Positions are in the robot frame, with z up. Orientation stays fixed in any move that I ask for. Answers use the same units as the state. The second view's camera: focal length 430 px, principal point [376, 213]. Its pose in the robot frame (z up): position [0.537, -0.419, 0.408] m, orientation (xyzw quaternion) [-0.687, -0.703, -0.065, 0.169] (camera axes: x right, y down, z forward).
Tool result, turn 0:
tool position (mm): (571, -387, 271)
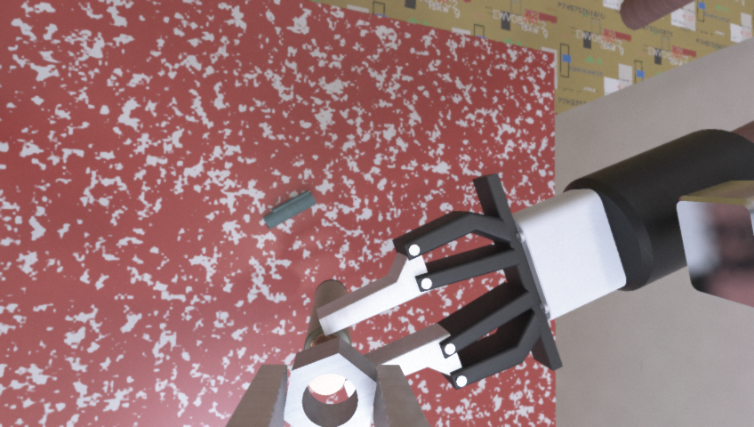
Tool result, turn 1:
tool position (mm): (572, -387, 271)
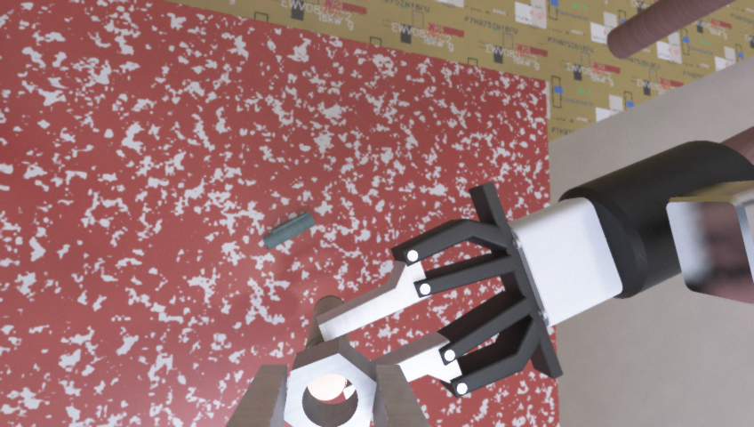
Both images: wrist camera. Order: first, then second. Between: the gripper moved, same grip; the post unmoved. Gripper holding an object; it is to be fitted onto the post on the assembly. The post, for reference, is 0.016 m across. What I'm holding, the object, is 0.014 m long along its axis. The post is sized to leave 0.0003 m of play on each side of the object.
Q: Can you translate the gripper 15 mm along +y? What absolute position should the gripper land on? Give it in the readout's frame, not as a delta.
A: (572, -372, 271)

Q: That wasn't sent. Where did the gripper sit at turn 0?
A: (571, -387, 271)

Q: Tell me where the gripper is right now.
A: (572, -387, 271)
